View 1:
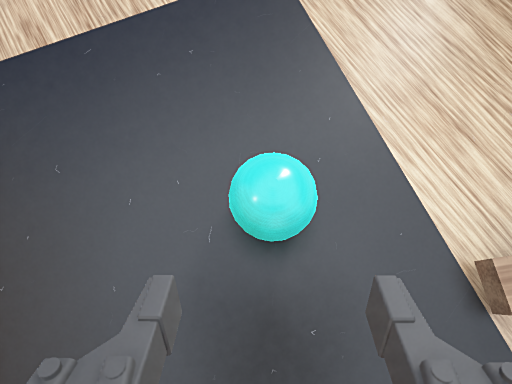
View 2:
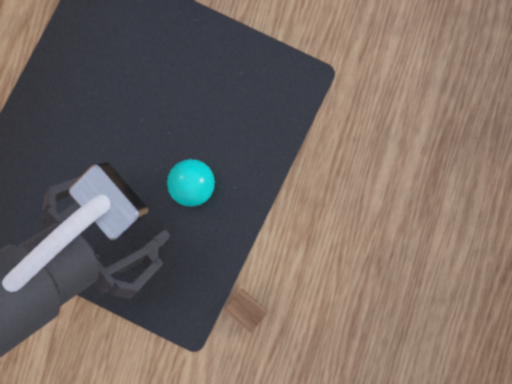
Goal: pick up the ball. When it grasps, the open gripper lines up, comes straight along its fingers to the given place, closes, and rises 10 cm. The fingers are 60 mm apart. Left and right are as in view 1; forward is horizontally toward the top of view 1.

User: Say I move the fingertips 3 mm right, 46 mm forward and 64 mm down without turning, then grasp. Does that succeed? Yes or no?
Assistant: Yes

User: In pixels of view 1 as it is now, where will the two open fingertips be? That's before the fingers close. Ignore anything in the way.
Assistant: [220, 206] and [329, 205]

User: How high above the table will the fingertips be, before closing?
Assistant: 28 mm

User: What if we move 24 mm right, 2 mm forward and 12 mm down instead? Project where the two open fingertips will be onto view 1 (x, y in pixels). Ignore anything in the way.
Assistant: [256, 289] and [428, 289]

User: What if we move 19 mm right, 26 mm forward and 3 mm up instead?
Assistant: [239, 210] and [422, 209]

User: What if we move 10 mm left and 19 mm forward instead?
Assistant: [153, 234] and [332, 234]
